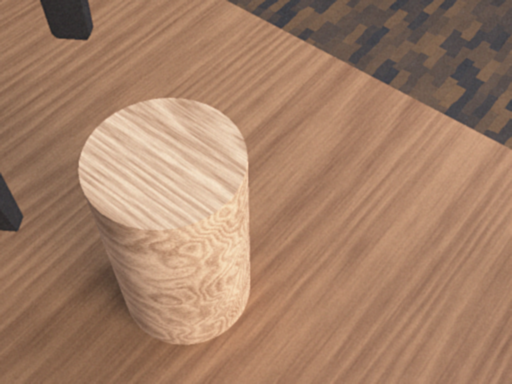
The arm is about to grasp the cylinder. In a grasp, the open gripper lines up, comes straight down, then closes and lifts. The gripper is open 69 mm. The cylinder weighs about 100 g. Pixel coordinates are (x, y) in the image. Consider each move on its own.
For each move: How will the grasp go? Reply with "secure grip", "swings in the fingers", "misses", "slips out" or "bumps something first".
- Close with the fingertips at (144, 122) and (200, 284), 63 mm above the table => secure grip
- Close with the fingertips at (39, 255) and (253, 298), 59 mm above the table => slips out
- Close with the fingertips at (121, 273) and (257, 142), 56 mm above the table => secure grip
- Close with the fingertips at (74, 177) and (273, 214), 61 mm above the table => secure grip
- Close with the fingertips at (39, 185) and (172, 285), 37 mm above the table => bumps something first
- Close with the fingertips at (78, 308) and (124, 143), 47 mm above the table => slips out
